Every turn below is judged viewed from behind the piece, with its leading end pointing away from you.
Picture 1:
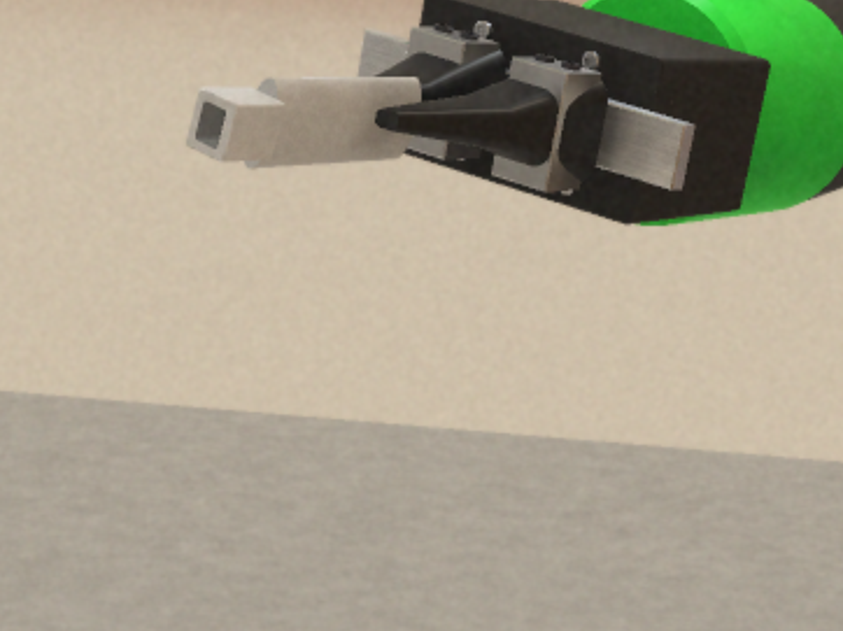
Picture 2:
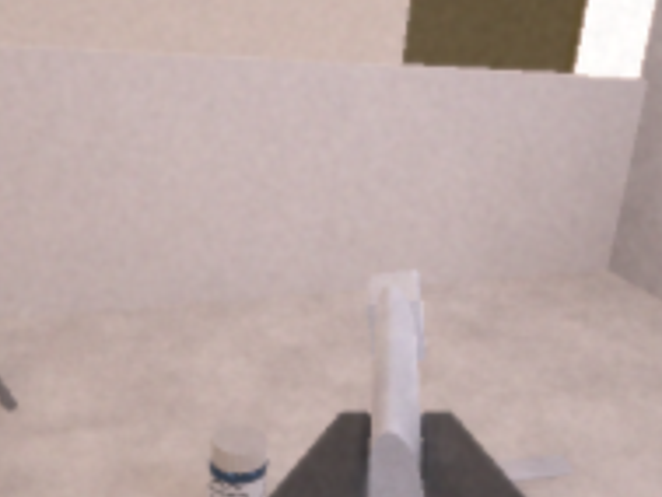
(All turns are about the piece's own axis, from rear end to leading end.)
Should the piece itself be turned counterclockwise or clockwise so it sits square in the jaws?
Clockwise
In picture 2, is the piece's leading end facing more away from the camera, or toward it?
Away
